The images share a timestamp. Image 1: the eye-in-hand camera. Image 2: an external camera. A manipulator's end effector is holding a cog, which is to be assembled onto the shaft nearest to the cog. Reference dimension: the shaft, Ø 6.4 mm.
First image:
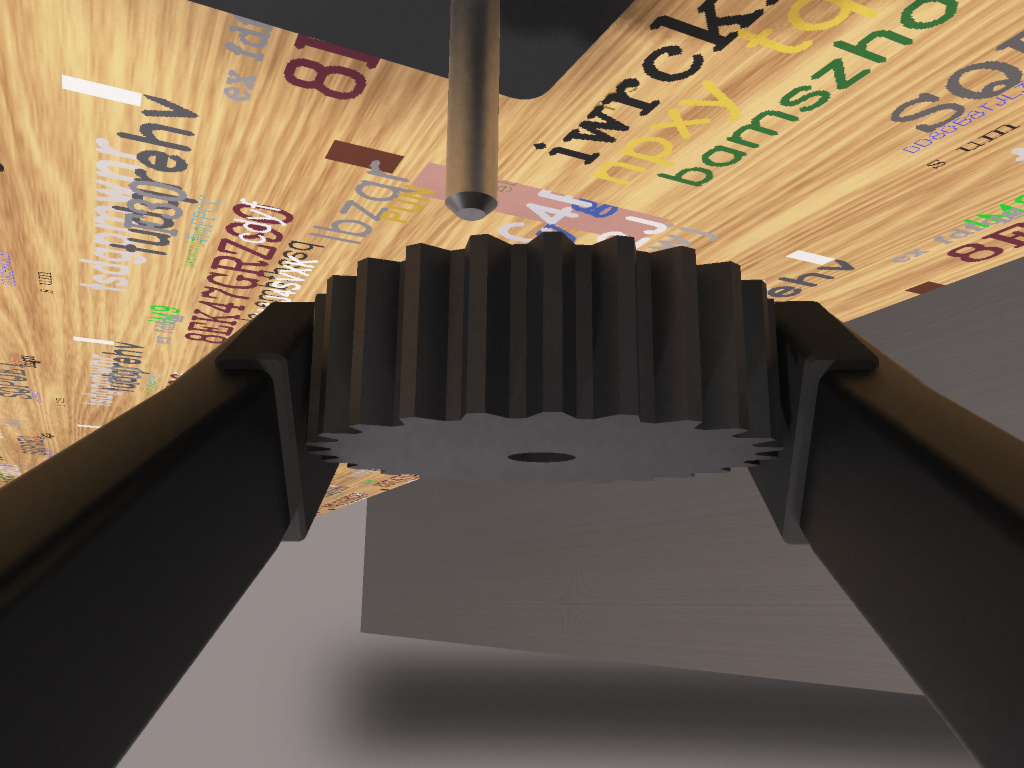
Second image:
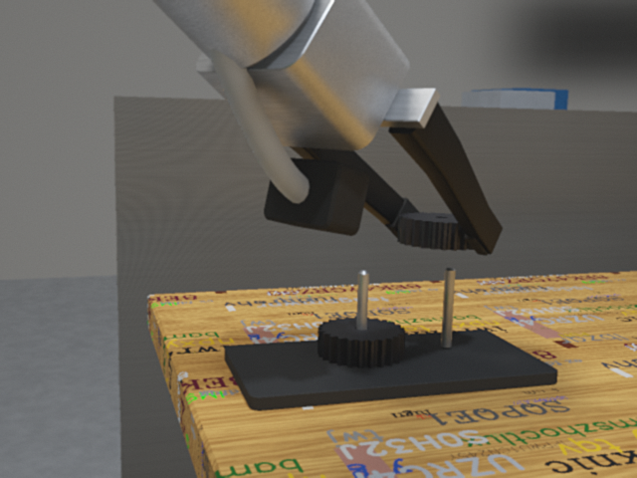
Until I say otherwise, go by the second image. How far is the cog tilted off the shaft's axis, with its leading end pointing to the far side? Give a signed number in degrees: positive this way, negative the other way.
-1

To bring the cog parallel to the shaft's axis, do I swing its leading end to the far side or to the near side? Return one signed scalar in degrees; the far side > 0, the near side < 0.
1

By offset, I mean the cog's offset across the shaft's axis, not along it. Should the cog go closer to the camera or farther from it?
Closer

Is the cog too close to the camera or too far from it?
Too far
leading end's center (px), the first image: (542, 321)
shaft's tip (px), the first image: (471, 214)
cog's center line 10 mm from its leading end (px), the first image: (541, 404)
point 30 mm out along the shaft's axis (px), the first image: (465, 458)
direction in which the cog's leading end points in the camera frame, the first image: [0.01, -0.97, 0.23]
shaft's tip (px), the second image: (450, 267)
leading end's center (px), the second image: (439, 243)
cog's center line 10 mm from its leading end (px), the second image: (440, 227)
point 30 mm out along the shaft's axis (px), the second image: (452, 218)
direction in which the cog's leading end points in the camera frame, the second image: [-0.04, 0.99, 0.15]
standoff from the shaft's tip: 13.7 mm
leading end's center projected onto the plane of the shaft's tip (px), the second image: (438, 265)
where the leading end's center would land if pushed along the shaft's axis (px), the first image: (542, 213)

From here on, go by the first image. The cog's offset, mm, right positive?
8.6 mm
